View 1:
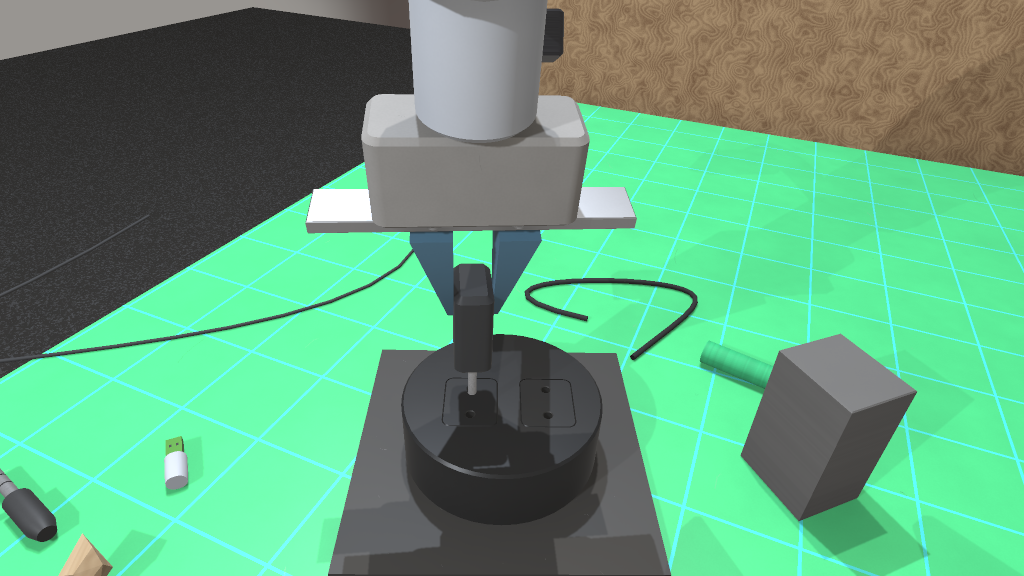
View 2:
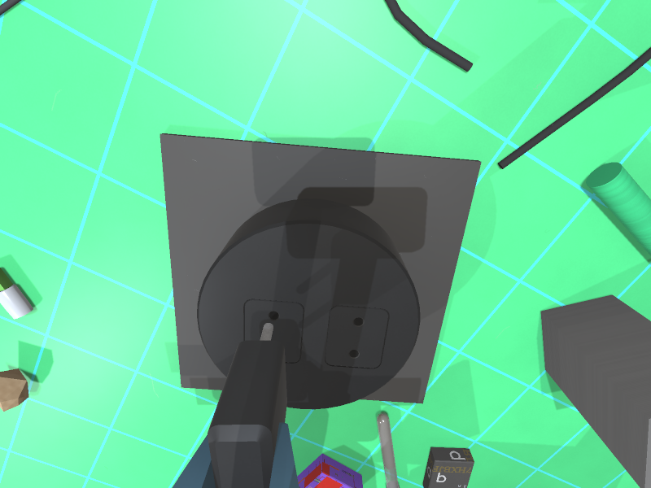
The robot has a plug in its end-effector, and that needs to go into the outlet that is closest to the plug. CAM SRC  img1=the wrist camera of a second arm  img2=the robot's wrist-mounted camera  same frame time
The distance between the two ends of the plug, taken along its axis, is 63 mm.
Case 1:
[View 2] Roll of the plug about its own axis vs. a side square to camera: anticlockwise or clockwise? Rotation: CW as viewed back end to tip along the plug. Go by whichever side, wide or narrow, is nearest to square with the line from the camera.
anticlockwise

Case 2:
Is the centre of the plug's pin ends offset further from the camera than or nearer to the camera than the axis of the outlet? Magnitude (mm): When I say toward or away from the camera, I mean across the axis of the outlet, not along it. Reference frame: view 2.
2.6 mm nearer

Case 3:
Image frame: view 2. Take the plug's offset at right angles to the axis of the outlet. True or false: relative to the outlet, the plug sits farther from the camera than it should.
False

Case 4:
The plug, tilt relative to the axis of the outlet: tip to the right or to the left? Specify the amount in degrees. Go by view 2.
0.6° left

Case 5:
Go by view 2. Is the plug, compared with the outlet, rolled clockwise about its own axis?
no
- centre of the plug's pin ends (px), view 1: [471, 380]
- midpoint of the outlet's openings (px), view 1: [470, 401]
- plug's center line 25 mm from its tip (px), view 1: [471, 342]
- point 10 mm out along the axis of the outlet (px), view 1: [470, 387]
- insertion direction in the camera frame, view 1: [-0.04, 0.83, 0.56]
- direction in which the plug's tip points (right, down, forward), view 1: [-0.05, 0.84, 0.55]
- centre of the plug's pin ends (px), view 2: [269, 344]
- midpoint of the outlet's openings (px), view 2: [273, 332]
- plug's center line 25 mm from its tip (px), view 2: [261, 384]
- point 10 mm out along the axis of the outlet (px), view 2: [270, 345]
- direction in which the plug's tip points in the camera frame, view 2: [-0.01, -0.36, 0.93]
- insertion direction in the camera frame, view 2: [0.00, -0.37, 0.93]
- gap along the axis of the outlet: 12.4 mm
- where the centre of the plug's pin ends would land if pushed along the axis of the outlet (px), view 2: [273, 328]
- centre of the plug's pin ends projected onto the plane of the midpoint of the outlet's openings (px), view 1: [471, 397]

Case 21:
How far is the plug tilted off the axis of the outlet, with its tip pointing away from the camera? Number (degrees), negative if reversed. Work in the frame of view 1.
-1.1
